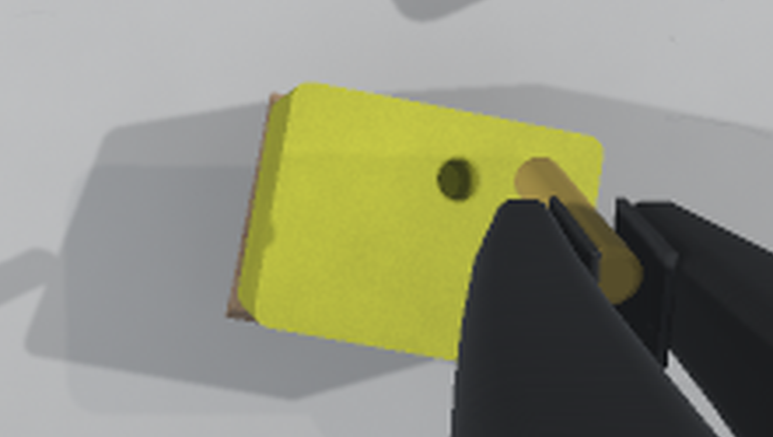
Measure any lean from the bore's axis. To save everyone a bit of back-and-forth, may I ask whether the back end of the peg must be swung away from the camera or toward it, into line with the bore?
Away

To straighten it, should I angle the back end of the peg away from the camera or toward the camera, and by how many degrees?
Away from the camera, 7.1 degrees

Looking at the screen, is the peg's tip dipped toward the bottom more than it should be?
No

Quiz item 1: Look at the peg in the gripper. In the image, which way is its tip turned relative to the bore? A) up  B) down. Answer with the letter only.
A
